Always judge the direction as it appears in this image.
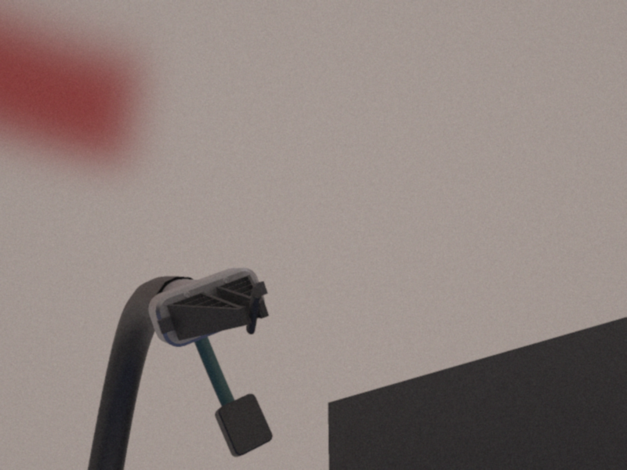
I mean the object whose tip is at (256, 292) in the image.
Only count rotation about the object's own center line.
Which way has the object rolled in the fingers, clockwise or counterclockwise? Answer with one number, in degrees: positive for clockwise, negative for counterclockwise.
21
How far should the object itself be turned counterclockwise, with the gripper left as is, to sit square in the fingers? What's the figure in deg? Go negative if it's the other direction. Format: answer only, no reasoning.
21
